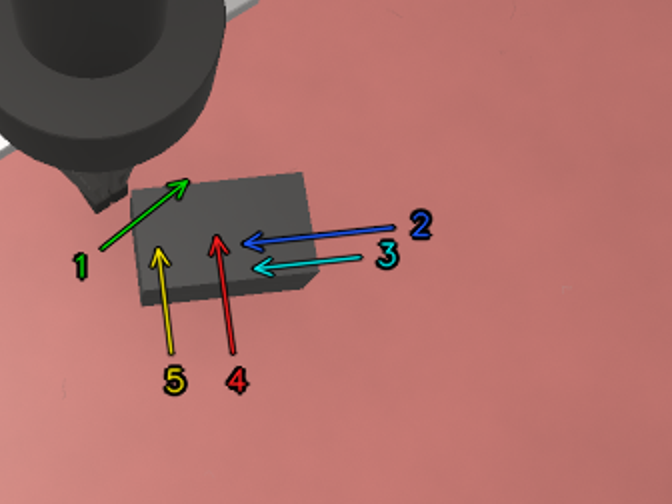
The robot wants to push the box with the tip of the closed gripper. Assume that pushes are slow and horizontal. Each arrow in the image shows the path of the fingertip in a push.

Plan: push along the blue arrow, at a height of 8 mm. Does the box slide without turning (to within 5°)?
Yes.

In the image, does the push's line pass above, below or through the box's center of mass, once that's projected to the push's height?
Through it

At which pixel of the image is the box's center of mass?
(219, 241)

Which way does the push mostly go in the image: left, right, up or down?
left

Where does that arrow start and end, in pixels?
From (392, 227) to (244, 243)
